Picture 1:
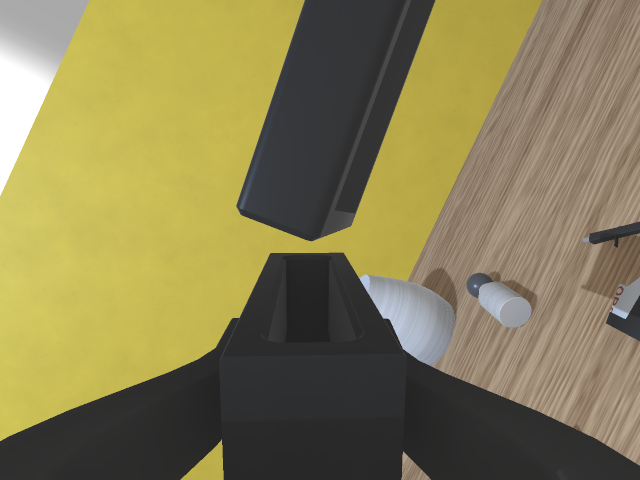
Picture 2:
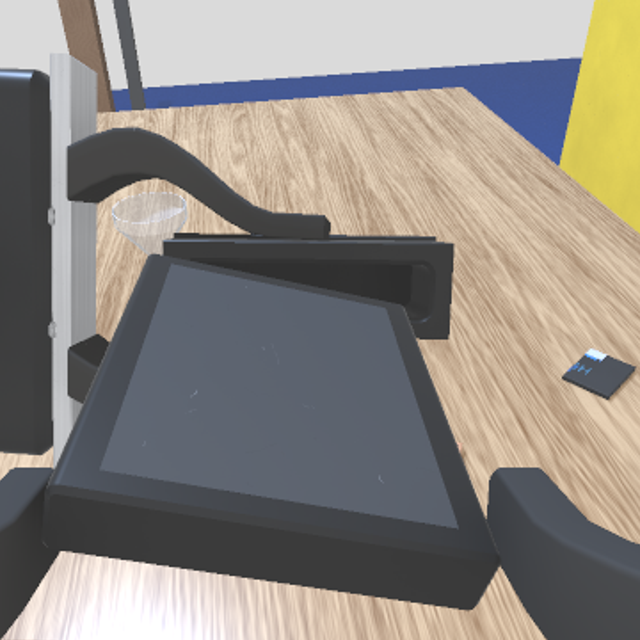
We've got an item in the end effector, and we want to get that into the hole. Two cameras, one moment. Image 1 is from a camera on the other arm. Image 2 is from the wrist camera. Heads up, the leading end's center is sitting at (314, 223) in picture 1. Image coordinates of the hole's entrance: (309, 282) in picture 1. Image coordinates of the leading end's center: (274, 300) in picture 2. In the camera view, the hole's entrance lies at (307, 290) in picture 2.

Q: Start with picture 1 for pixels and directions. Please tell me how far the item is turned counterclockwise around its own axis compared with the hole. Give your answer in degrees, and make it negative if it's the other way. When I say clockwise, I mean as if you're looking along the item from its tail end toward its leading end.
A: -12
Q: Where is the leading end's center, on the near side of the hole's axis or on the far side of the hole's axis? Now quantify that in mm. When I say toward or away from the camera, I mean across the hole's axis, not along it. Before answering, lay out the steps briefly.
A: Leading end at (314, 223), hole at (309, 282)
Gap along the axis ≈ 16.2 mm
Pushed straight in, it lands at (313, 292)
Its miss has a component of 10.4 px to the near side
Scale that way ≈ 1.13 px/mm
Offset = 10.4 / 1.13 = 9.2 mm
=> Near side, 9.2 mm
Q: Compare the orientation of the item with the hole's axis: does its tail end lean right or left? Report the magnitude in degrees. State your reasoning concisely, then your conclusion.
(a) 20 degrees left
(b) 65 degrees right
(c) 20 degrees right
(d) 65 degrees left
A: Leading end at (314, 223)
30 mm back along its center line: (360, 94)
If it were straight, that would be at (314, 84)
The difference has a component of 46.7 px right
At about 4.63 px/mm, that's 46.7 / 4.63 = 10.1 mm
Its tail end leans asin(10.1 / 30) = 20° that way, so its leading end points left
=> c
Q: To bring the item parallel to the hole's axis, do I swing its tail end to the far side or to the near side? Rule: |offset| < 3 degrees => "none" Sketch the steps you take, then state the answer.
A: If it were straight, the item would be seen about 84° from end-on
It's seen about 86° from end-on
Its tail end leans 86 - 84 = 2° to the far side, so its leading end points to the near side
=> none
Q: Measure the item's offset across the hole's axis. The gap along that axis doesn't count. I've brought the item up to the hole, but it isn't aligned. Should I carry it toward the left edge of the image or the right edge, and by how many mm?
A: The left edge, 1.2 mm
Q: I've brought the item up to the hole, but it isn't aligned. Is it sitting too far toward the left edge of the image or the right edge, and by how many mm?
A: The right edge, 1.2 mm
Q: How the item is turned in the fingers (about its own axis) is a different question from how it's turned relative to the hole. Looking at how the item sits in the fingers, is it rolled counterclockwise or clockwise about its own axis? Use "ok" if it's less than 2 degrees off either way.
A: Clockwise
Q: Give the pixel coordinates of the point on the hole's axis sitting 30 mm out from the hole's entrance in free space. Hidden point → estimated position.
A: (309, 163)
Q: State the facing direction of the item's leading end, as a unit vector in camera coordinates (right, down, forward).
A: [-0.34, 0.93, 0.11]
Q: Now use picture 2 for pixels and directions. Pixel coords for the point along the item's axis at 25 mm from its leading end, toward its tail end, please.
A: (275, 349)
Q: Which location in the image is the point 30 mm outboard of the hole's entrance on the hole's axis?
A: (313, 303)
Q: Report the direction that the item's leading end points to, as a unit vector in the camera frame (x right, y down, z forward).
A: [-0.01, -0.50, 0.87]
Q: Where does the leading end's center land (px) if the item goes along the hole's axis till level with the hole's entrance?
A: (275, 293)
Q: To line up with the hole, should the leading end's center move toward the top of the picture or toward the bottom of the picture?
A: Up
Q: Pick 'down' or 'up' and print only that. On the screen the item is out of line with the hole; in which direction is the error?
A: down
